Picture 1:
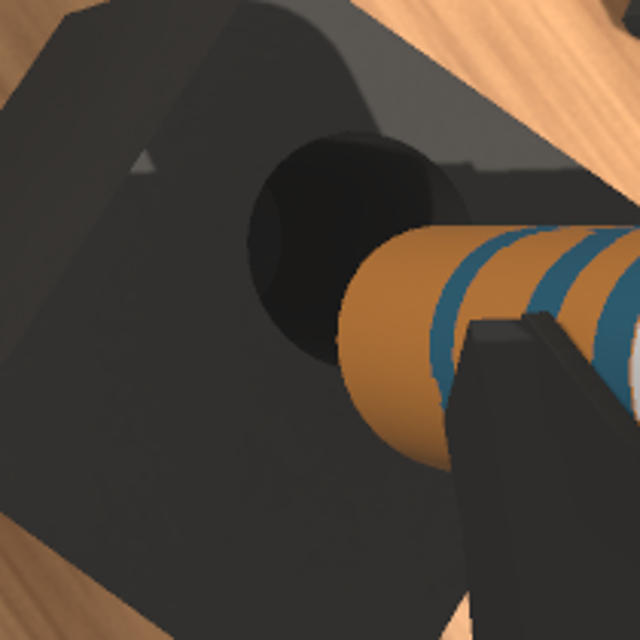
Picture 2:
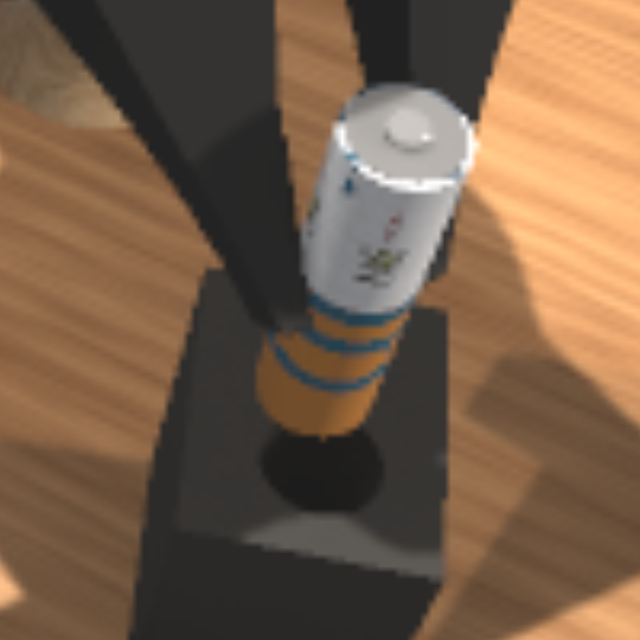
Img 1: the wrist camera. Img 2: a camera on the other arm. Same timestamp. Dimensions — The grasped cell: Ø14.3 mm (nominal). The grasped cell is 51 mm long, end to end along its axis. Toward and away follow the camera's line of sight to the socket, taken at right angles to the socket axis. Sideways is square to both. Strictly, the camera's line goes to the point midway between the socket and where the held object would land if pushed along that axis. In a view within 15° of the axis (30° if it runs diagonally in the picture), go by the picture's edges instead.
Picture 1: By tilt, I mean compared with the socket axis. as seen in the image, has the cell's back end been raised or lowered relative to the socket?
it's been raised.

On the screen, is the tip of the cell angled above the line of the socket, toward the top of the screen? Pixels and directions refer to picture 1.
No

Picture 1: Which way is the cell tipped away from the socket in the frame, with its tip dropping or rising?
dropping

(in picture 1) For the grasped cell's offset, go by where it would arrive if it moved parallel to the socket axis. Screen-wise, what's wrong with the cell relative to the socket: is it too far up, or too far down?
It's too far down on the screen.

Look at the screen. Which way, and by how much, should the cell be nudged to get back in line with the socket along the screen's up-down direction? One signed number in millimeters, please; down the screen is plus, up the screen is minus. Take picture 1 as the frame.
-5.1 mm

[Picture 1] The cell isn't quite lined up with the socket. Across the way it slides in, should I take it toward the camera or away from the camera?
toward

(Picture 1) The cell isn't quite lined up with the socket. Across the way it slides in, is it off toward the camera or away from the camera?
away

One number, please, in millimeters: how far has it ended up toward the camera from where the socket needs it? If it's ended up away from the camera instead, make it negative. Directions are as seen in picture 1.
-1.1 mm

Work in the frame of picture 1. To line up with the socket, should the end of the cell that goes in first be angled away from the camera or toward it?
away

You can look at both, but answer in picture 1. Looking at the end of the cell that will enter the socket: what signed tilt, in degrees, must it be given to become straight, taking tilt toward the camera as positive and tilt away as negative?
-2°

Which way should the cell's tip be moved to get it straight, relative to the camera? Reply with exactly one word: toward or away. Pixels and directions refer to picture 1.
away
